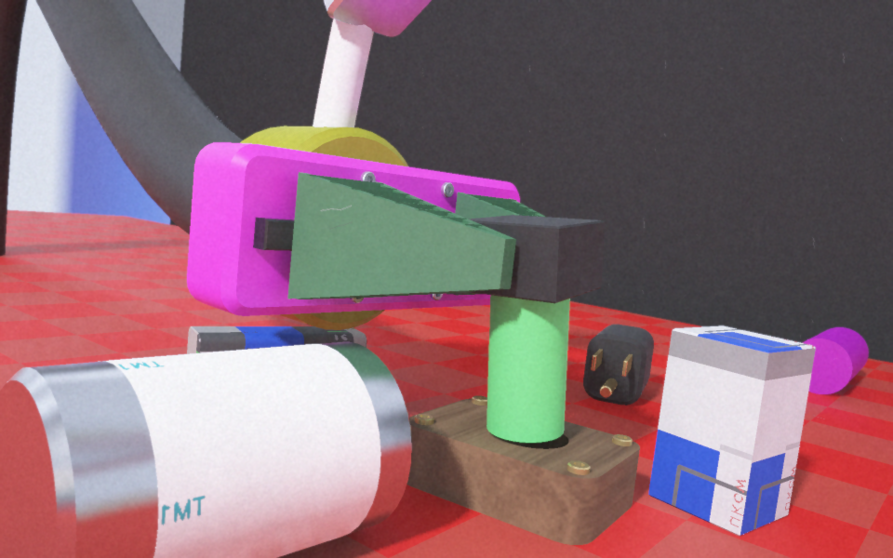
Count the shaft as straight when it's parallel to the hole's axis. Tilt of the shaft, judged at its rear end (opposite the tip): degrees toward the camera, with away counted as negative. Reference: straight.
4°
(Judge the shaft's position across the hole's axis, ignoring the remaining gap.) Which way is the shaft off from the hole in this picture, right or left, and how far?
Left, 1.6 mm
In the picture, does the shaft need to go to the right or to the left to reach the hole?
It needs to go to the right.
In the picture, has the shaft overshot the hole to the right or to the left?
It has overshot to the left.
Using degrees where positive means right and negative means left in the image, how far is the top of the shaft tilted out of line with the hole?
-5°
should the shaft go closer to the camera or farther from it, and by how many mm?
farther from the camera, 2.3 mm
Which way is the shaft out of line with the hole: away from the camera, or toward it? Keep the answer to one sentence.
It is out of line toward the camera.
